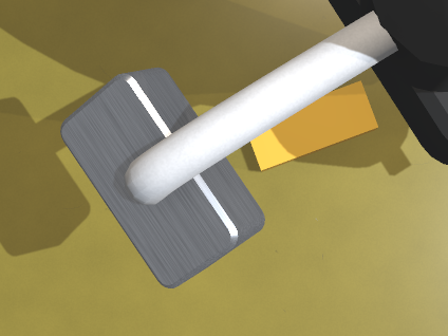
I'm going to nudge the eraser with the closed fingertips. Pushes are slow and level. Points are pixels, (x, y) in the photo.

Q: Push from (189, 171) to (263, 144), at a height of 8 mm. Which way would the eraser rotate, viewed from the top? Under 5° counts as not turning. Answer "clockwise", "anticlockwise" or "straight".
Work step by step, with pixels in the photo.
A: In the photo, it goes mostly right.
The center of mass is at (310, 126).
The push's line passes through the center of mass.
Pushing right, through the center of mass, slides it with almost no turn.
Answer: straight
